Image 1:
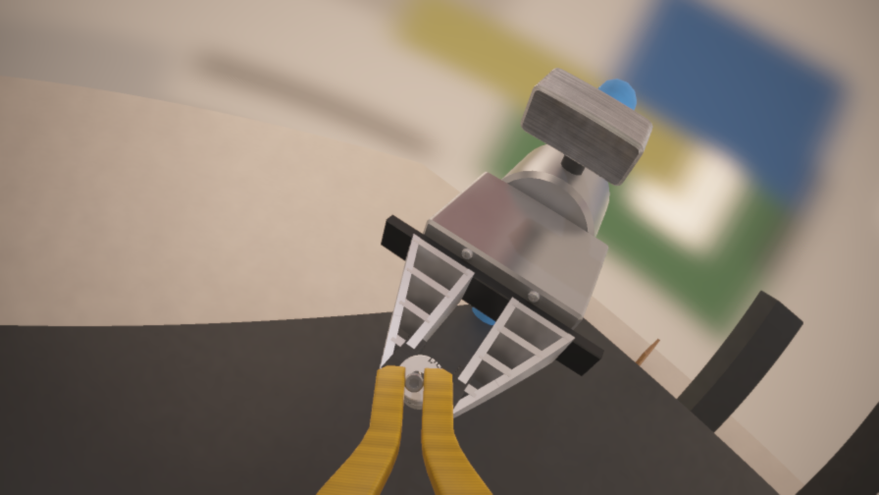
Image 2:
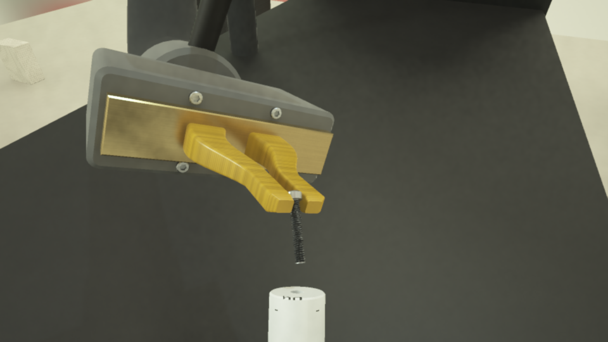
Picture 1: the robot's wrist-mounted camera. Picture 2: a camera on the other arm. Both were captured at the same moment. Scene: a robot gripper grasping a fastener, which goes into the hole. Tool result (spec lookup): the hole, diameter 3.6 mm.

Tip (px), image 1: (416, 375)
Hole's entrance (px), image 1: (420, 378)
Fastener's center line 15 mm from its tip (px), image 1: (414, 381)
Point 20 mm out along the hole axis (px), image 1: (421, 366)
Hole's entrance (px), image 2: (297, 291)
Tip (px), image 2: (300, 263)
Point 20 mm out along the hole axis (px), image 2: (298, 215)
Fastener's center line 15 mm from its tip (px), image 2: (295, 209)
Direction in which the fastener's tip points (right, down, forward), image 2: [0.10, 0.94, -0.34]
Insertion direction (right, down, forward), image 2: [-0.02, 0.99, -0.12]
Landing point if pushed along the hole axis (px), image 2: (299, 291)
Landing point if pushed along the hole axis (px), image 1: (416, 379)
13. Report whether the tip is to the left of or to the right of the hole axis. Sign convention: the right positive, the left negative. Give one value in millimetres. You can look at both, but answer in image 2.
0.7
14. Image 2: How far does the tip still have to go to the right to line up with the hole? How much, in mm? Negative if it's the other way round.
-0.7
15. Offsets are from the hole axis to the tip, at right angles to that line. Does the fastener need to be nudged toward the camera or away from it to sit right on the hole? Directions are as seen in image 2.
Toward it
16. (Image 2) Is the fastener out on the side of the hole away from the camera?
Yes
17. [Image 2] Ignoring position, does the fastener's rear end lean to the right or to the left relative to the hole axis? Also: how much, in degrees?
Left, 7 deg
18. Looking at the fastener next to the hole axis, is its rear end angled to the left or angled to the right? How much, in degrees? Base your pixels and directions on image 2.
Left, 7 deg
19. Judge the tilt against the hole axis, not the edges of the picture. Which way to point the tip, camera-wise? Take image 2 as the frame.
Away from the camera.
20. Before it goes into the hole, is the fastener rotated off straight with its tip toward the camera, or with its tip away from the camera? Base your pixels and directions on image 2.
It's rotated with its tip toward the camera.
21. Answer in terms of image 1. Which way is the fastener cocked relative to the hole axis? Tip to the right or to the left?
Right
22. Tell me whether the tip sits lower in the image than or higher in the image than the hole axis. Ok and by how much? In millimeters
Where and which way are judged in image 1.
Lower, 0.4 mm
